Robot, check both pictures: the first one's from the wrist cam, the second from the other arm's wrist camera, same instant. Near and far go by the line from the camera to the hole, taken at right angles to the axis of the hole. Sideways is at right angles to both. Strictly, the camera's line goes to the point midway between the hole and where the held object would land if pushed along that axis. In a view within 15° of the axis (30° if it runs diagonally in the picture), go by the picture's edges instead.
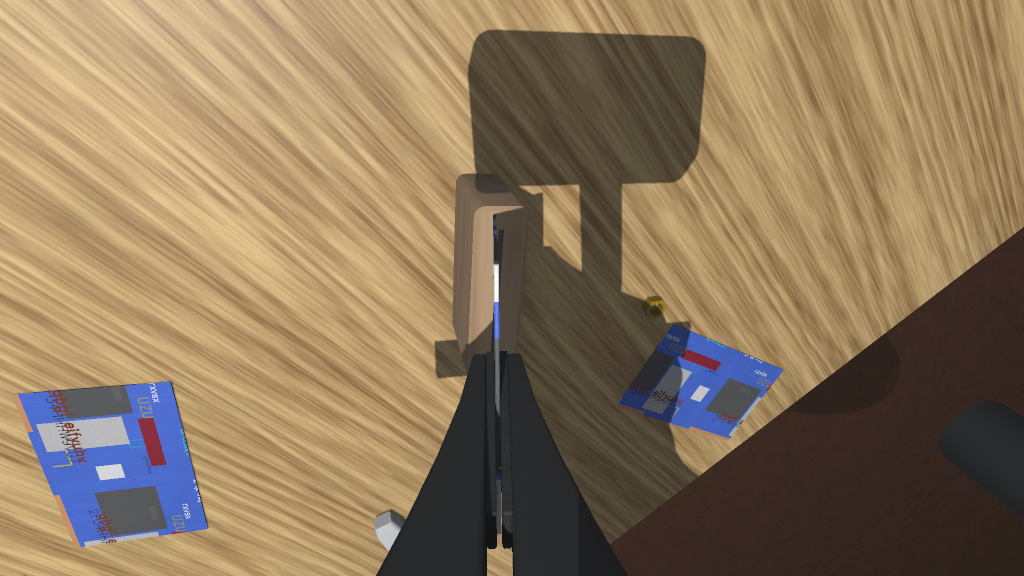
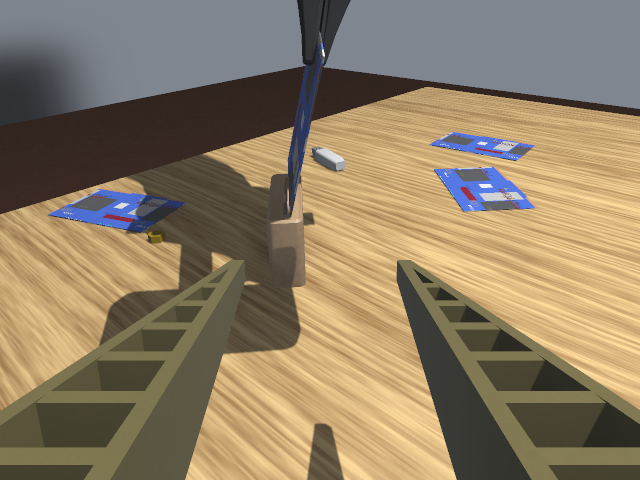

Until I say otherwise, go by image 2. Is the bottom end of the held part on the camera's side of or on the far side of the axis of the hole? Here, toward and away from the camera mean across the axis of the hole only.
camera's side

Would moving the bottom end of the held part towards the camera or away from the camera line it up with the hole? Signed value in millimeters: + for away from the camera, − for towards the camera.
7

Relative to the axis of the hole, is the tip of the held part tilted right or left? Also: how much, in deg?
left, 12°

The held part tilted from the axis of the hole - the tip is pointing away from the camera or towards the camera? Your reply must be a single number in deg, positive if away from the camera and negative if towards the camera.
14

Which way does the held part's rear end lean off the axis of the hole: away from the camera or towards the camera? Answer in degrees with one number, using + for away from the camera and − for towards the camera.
-14

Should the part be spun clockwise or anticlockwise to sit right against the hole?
clockwise

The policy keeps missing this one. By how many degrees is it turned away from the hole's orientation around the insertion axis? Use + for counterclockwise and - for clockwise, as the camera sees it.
2°

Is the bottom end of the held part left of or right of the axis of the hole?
right

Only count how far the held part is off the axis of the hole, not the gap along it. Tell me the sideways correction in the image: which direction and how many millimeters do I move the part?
Left, 2 mm
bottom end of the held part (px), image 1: [495, 294]
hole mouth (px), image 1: [496, 301]
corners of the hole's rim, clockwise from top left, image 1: [498, 230], [504, 230], [494, 363], [489, 364]
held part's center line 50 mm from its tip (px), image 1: [496, 343]
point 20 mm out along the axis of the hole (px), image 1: [509, 330]
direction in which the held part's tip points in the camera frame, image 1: [-0.04, -0.23, 0.97]
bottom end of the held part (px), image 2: [289, 186]
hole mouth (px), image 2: [285, 194]
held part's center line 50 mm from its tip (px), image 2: [305, 105]
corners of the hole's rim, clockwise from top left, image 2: [285, 177], [288, 177], [286, 214], [283, 214]
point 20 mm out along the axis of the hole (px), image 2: [283, 161]
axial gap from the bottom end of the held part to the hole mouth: 7 mm
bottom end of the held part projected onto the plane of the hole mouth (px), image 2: [290, 199]
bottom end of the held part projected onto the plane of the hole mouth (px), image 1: [490, 284]
